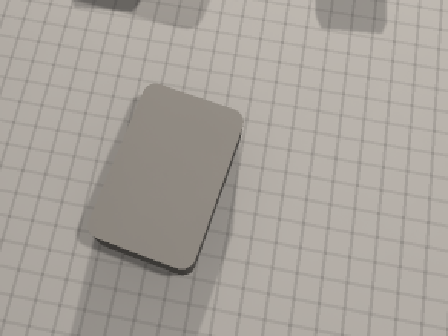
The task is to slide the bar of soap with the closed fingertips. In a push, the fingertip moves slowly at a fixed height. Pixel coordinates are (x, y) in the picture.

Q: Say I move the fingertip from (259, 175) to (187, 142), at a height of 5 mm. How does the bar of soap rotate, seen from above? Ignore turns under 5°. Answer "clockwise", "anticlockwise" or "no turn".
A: anticlockwise
